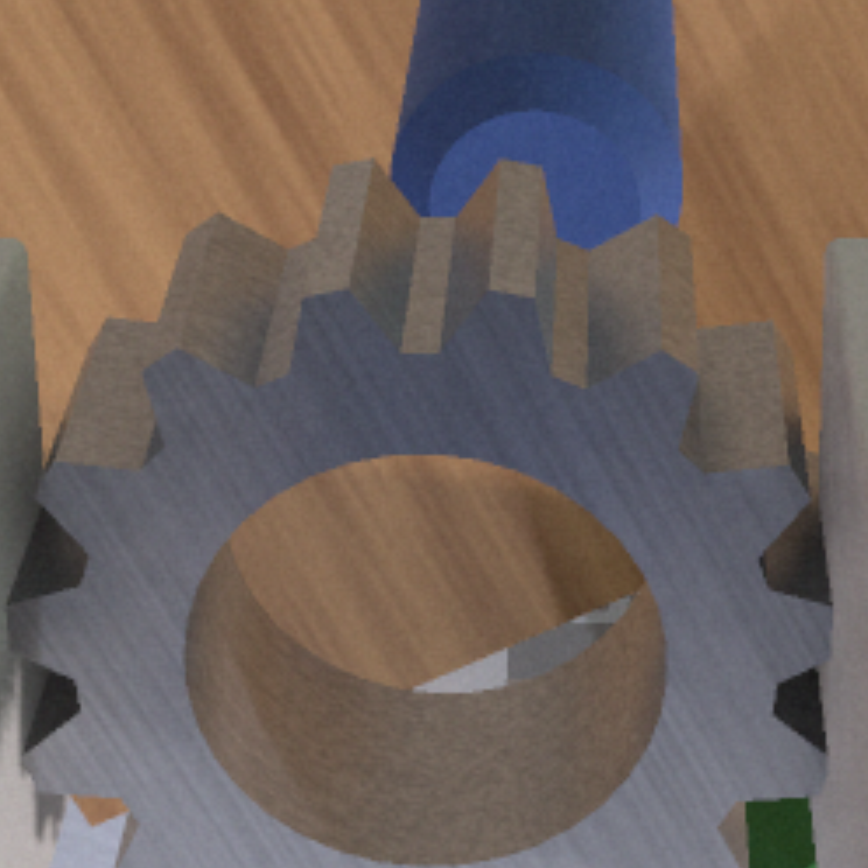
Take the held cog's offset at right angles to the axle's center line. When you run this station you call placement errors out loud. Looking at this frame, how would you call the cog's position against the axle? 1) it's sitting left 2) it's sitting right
1
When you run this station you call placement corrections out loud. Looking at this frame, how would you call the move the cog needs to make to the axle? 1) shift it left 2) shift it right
2
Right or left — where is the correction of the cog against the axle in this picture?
Right
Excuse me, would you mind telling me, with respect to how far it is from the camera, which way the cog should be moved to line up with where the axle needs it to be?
Farther from the camera
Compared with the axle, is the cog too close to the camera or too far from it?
Too close
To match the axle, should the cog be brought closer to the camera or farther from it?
Farther
